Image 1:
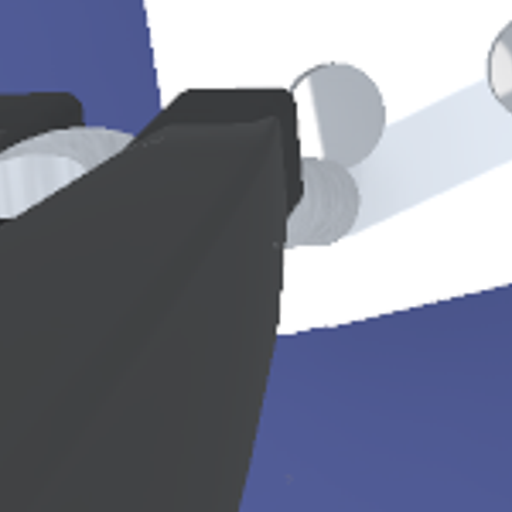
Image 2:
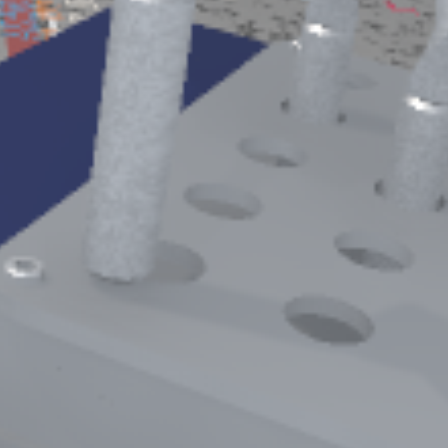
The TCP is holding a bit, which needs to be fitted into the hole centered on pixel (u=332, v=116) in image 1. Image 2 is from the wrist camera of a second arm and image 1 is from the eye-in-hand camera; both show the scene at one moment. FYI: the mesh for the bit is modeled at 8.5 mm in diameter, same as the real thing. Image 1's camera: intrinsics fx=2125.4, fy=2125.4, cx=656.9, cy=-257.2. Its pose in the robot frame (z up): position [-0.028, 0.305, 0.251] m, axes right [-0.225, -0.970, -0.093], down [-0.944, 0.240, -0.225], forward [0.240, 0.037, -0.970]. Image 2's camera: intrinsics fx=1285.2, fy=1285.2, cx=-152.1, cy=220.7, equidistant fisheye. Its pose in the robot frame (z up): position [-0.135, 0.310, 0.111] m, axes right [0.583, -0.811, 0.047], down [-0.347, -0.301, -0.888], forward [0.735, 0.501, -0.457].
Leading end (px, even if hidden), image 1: [318, 202]
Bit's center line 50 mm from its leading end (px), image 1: [150, 193]
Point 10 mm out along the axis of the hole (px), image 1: [307, 110]
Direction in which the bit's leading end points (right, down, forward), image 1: [0.10, 0.22, 0.97]
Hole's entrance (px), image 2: [161, 260]
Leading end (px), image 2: [116, 268]
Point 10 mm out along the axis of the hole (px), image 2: [175, 184]
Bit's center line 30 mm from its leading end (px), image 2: [152, 15]
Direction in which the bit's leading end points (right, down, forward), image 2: [-0.04, 0.89, 0.45]
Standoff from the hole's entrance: 1.6 mm
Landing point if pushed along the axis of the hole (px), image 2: [114, 280]
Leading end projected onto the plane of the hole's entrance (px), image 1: [322, 203]
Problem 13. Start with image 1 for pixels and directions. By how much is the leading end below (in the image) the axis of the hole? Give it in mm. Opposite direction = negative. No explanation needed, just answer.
8.4
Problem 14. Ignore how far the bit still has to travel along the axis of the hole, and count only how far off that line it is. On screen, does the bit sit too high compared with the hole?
No
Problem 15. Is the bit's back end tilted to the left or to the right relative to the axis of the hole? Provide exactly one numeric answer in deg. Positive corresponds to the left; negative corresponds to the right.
0.4
